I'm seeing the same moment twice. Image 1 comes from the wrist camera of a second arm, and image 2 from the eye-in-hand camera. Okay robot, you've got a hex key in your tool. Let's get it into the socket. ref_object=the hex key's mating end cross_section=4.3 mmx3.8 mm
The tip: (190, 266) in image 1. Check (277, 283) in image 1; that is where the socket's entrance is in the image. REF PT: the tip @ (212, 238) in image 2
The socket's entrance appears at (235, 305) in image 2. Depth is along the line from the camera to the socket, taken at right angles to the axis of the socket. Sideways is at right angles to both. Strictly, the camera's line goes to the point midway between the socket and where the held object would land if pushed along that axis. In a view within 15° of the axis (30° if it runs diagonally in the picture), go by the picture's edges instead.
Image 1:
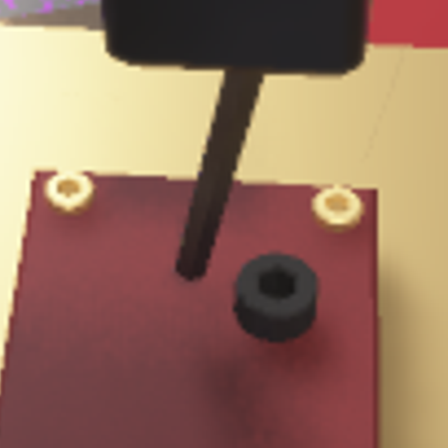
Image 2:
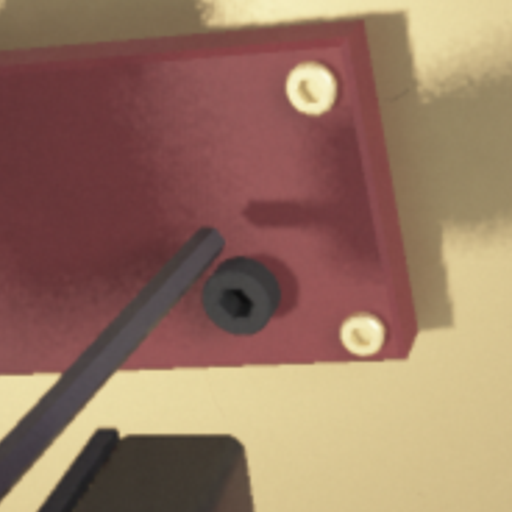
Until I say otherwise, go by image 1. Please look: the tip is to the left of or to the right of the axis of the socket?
left
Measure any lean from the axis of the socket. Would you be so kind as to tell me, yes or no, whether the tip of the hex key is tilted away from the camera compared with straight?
Yes
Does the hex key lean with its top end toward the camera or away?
toward
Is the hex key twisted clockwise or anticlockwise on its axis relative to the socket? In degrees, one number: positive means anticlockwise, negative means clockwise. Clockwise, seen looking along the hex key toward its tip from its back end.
-6
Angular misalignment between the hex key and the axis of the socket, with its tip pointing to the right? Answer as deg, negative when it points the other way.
-7
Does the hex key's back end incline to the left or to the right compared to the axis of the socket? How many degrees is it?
right, 7°
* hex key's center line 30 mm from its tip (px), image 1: (228, 129)
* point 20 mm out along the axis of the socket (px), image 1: (291, 171)
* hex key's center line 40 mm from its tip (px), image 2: (50, 416)
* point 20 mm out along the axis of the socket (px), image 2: (186, 372)
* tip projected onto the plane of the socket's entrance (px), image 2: (216, 233)
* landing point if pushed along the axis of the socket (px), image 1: (190, 276)
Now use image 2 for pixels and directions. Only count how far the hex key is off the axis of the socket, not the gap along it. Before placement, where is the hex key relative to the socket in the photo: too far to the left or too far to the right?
It's too far to the left.
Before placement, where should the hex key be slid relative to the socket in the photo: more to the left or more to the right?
It should be slid more to the right.
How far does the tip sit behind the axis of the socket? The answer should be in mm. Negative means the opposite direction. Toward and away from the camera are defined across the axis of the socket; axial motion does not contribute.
-7.4
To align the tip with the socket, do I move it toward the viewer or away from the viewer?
away
